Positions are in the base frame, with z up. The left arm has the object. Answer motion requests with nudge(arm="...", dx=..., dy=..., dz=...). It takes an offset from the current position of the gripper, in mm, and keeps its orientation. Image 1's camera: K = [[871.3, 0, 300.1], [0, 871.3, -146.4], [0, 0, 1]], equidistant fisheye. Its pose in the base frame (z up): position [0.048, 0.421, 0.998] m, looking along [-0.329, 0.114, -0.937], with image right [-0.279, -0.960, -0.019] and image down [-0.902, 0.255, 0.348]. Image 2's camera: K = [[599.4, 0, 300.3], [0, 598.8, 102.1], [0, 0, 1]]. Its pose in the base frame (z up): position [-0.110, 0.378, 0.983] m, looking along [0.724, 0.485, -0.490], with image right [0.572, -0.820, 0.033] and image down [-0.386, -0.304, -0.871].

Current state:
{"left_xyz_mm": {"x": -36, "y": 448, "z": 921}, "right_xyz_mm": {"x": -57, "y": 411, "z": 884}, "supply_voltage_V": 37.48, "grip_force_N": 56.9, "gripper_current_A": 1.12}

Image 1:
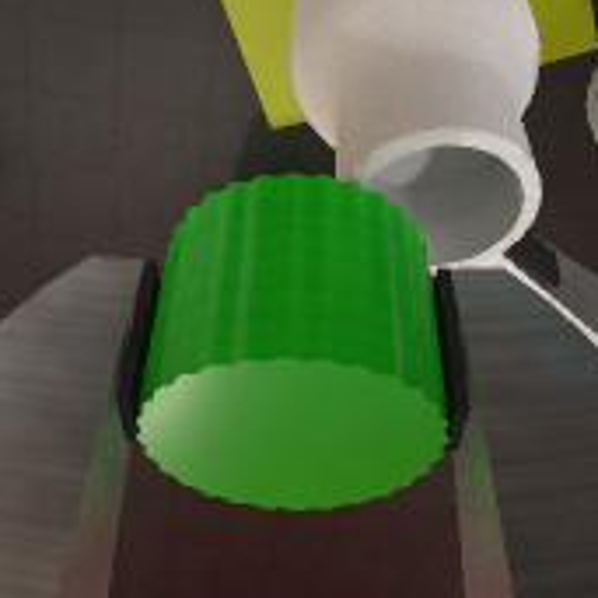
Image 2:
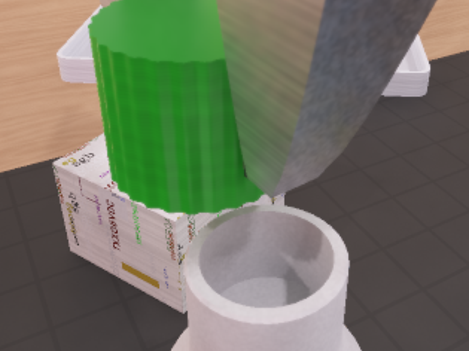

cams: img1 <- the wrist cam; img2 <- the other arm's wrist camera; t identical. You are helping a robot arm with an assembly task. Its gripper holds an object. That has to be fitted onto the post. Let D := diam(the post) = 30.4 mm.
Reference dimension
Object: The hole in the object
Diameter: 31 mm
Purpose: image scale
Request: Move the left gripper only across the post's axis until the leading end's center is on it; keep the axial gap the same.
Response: nudge(arm="left", dx=-5, dy=-20, dz=0)
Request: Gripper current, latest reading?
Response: 1.12 A
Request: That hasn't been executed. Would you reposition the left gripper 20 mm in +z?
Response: nudge(arm="left", dx=0, dy=0, dz=20)
